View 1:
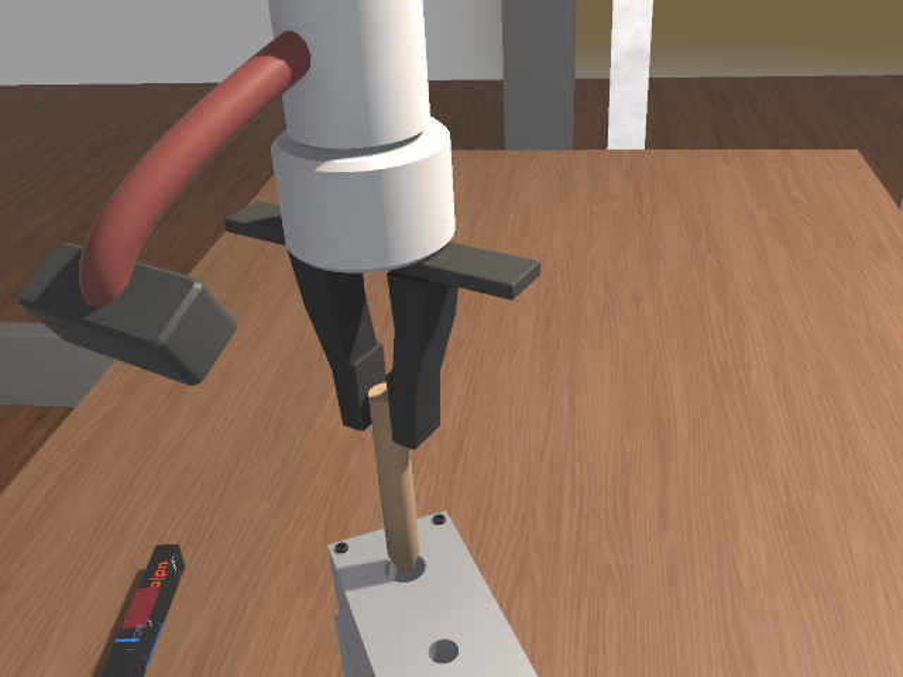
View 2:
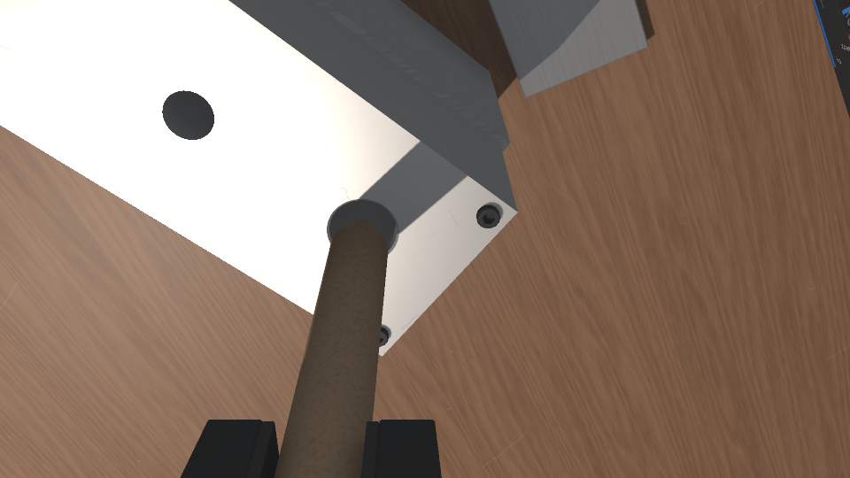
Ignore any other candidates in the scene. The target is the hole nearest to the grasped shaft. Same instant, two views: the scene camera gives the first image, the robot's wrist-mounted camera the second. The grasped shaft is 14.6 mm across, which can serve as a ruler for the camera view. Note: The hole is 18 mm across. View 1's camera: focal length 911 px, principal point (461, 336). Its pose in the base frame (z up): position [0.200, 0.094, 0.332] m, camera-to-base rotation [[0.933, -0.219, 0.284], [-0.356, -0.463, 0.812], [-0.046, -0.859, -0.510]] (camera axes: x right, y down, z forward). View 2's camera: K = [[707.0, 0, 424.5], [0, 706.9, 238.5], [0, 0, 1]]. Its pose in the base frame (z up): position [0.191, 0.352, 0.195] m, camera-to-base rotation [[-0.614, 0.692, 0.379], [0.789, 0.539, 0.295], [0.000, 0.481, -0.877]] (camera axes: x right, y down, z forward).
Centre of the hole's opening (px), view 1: (405, 567)
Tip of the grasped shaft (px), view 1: (405, 565)
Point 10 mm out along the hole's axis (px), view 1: (403, 550)
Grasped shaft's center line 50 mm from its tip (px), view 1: (395, 480)
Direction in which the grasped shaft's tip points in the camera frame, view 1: [0.05, 0.86, 0.51]
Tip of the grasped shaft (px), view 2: (361, 233)
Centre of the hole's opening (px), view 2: (362, 231)
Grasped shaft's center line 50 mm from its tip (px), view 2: (342, 350)
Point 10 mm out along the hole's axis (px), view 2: (359, 250)
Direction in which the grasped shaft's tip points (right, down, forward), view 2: [0.00, -0.48, 0.88]
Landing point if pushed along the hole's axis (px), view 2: (362, 231)
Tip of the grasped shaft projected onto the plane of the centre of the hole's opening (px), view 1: (405, 567)

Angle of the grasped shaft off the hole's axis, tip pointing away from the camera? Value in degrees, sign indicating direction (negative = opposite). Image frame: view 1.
0.1

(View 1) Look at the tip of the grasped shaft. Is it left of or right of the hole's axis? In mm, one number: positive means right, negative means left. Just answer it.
0.1
